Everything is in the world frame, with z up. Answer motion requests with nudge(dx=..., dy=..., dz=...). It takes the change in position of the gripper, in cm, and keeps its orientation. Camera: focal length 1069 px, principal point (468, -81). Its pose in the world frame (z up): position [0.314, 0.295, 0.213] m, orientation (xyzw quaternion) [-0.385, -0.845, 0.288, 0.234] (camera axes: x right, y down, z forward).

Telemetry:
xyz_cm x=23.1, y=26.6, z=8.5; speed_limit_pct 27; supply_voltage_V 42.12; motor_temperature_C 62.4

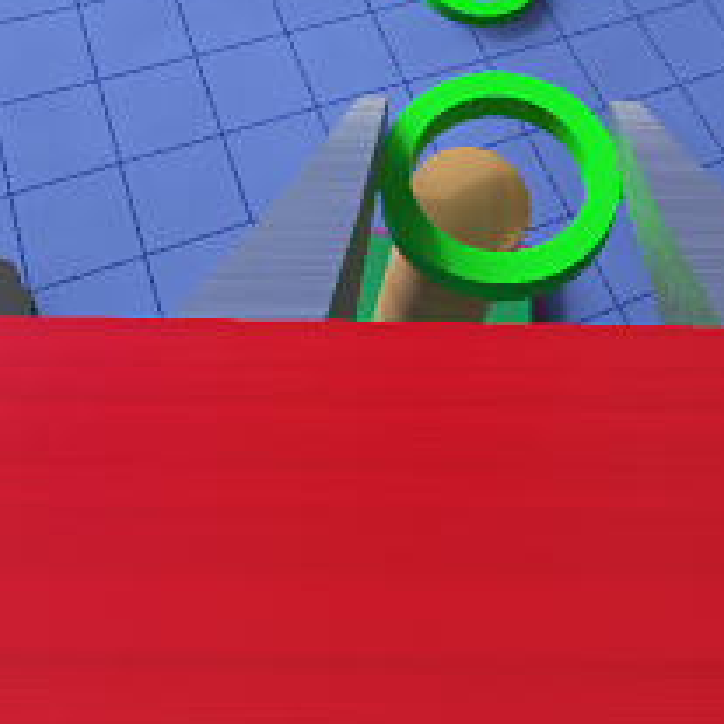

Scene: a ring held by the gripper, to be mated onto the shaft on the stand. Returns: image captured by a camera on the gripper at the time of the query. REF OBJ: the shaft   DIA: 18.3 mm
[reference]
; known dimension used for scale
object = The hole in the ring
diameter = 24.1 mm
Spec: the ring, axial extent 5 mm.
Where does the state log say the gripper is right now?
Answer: x=23.1, y=26.6, z=8.5

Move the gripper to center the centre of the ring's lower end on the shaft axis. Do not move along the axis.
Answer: nudge(dx=-0.2, dy=-0.4, dz=0.0)

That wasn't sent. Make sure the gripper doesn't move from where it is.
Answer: nudge(dx=0.0, dy=0.0, dz=0.0)
